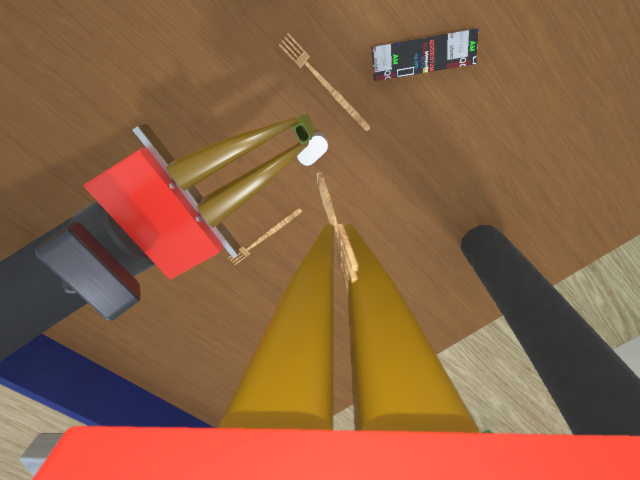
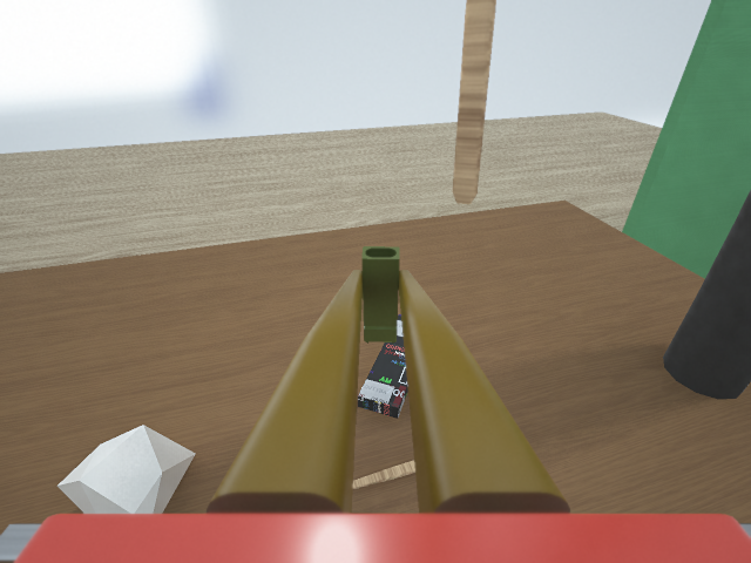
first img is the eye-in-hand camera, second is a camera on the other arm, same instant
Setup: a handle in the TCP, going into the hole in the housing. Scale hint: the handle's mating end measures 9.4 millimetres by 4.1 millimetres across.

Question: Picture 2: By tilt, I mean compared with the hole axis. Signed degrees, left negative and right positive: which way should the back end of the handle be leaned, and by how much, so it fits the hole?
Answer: +1.7°
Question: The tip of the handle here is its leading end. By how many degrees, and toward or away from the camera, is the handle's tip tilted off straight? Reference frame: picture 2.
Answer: 7.8 degrees, toward the camera.
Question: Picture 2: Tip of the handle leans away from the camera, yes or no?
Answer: No
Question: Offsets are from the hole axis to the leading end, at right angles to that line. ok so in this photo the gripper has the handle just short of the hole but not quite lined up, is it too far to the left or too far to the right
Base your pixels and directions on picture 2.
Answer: too far to the right
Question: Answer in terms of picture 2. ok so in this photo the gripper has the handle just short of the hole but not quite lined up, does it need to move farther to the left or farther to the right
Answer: farther to the left
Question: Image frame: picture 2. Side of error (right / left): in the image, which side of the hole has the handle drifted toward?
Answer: Right
